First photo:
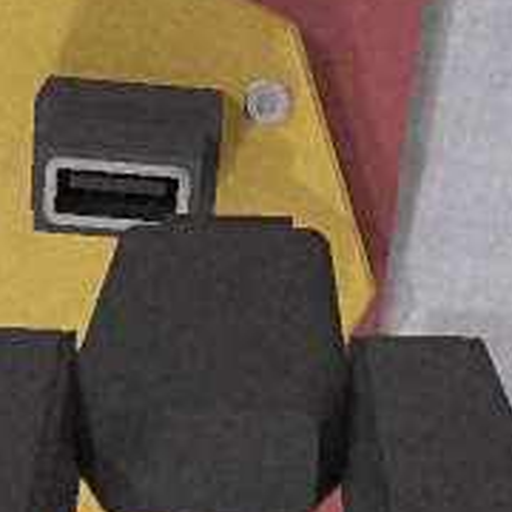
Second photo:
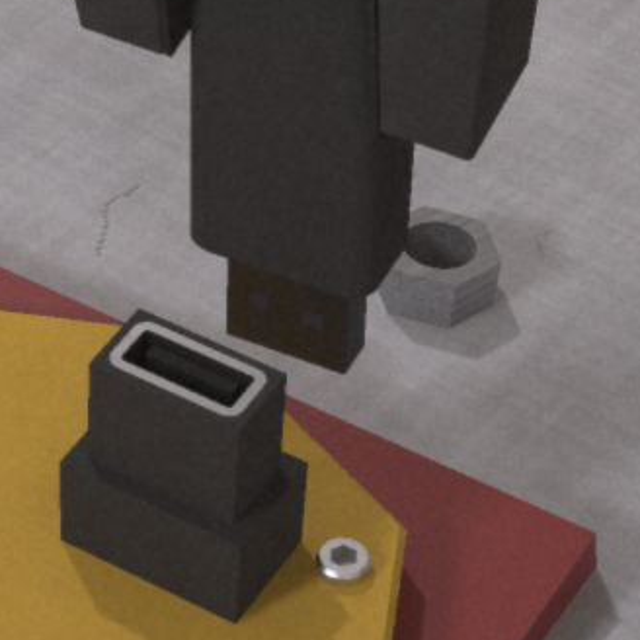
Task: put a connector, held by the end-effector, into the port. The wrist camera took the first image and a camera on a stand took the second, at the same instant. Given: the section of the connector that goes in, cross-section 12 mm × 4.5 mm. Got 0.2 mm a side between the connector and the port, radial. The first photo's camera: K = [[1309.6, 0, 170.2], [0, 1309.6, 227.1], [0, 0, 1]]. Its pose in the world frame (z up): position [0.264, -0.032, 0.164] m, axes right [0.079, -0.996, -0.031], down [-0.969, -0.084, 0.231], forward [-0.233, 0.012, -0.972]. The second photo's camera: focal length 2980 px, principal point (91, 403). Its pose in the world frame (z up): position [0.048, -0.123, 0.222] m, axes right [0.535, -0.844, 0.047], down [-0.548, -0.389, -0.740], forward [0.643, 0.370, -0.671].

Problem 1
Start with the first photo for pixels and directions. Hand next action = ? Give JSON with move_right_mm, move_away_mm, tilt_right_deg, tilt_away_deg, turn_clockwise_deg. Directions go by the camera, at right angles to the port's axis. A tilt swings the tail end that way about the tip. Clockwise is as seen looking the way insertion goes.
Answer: {"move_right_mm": -11.2, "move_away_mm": 0.4, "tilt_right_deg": 2, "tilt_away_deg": 0, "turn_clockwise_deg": 4}
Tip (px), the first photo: (227, 236)
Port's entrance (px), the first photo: (116, 195)
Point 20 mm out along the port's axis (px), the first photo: (98, 261)
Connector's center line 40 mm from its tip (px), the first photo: (209, 429)
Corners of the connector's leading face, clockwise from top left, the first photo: (163, 212), (292, 215), (291, 261), (163, 257)
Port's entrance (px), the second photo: (187, 368)
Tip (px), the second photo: (295, 340)
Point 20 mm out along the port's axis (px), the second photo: (193, 212)
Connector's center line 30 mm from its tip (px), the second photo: (304, 82)
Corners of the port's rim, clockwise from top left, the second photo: (145, 328), (257, 378), (230, 409), (118, 359)
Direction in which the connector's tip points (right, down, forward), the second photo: [0.02, 0.71, 0.71]
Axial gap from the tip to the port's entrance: 9.8 mm
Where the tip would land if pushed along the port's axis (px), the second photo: (289, 415)
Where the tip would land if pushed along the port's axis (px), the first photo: (227, 206)
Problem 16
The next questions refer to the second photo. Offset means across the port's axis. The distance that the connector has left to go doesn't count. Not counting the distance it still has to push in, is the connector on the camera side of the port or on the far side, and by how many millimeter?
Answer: On the camera side, 5.4 mm.
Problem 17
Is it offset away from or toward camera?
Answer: Toward
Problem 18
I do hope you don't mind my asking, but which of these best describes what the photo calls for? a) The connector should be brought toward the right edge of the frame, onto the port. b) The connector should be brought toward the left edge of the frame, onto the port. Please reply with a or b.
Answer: b
